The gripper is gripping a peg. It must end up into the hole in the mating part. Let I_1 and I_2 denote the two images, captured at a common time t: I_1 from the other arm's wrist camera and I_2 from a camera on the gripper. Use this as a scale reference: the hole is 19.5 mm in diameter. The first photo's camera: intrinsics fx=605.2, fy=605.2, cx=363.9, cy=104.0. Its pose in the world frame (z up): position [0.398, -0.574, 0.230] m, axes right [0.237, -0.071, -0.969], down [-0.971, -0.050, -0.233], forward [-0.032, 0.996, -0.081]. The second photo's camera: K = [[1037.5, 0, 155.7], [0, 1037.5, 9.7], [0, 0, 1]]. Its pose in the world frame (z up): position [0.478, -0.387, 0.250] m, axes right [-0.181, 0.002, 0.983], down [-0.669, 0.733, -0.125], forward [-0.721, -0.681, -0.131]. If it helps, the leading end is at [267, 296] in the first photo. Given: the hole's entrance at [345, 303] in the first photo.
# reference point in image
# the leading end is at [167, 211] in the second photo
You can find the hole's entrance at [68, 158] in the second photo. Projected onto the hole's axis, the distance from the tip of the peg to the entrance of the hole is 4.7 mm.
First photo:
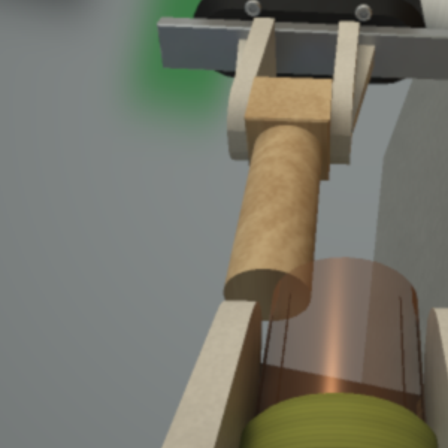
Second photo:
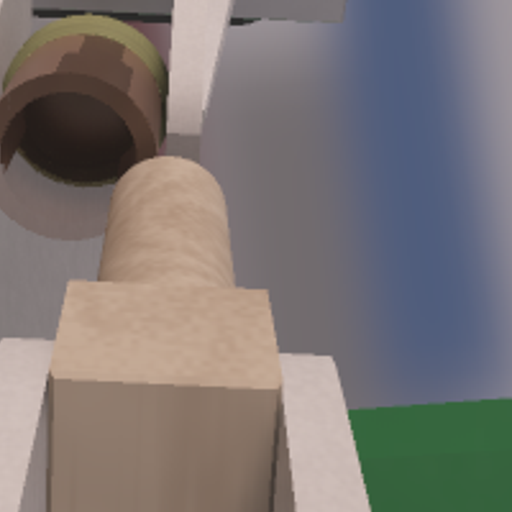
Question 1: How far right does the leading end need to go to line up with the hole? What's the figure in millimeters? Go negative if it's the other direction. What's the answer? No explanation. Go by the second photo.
-15.0

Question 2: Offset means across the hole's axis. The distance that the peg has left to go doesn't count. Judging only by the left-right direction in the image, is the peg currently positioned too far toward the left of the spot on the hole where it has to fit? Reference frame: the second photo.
No

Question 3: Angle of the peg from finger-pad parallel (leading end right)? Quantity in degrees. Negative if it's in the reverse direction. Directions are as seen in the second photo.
-1

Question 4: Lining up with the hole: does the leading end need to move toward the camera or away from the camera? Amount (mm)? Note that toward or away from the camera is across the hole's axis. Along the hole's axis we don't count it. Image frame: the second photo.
toward, 3.2 mm

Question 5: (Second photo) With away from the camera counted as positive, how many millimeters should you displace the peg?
-3.2 mm

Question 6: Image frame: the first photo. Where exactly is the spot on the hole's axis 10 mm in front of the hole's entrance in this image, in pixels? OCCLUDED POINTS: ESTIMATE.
[347, 257]

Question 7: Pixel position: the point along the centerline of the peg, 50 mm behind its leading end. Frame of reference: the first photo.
[292, 123]

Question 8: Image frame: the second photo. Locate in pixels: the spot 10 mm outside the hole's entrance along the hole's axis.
[59, 185]

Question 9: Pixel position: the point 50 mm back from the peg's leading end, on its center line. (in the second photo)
[162, 434]

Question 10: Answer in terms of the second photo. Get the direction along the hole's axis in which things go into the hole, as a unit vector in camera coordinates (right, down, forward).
[0.04, -0.22, 0.98]

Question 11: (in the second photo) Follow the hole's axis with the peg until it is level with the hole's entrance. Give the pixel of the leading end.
[168, 198]

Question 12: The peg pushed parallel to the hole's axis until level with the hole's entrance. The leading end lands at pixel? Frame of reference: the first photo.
[263, 318]

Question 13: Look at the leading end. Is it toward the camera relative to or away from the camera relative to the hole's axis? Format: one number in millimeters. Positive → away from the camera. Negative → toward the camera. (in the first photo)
6.4

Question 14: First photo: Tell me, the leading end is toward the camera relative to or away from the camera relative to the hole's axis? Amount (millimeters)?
away, 6.4 mm
